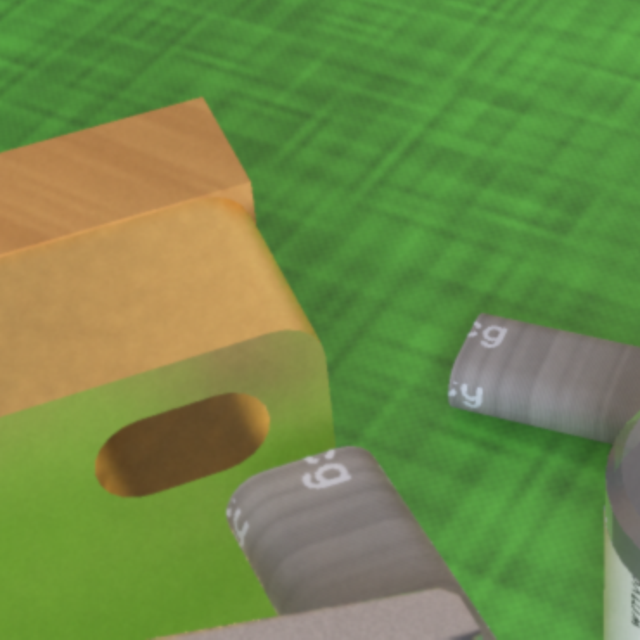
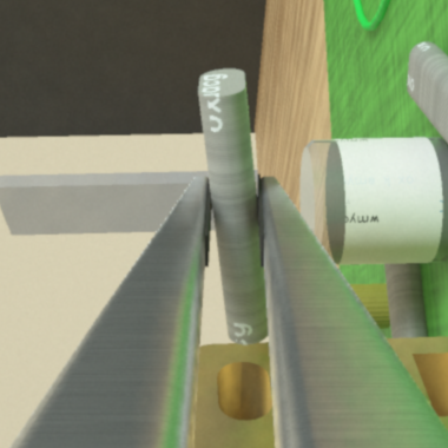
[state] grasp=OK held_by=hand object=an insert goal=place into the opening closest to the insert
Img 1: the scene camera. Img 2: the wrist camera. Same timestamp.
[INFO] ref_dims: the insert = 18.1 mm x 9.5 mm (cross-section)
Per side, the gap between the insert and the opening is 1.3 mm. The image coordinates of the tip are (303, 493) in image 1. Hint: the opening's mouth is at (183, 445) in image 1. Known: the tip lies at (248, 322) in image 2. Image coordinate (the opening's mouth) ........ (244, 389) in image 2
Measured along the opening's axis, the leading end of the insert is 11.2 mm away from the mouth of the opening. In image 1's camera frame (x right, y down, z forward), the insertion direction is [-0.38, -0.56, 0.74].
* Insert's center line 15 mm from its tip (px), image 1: (354, 577)
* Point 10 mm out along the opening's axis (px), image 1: (210, 505)
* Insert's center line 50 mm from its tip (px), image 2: (226, 121)
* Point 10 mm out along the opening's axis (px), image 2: (244, 353)
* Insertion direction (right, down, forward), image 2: [0.00, 0.91, 0.42]
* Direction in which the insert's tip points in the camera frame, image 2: [0.10, 0.92, 0.39]
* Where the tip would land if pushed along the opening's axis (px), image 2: (248, 361)
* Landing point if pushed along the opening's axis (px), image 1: (270, 427)

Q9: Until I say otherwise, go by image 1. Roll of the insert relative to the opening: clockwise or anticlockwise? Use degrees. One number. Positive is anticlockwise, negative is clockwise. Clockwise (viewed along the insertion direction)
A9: -3

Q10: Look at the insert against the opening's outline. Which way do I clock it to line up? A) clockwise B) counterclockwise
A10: B

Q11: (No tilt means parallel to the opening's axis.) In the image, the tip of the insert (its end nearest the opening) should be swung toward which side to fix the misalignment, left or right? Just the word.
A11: right

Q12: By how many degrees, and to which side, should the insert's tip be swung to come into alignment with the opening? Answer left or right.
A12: 3 degrees, right

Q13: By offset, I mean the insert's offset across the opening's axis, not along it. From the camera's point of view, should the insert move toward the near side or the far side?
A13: Toward the near side.

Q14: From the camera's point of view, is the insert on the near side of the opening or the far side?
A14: The far side.

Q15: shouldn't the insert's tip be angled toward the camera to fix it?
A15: yes
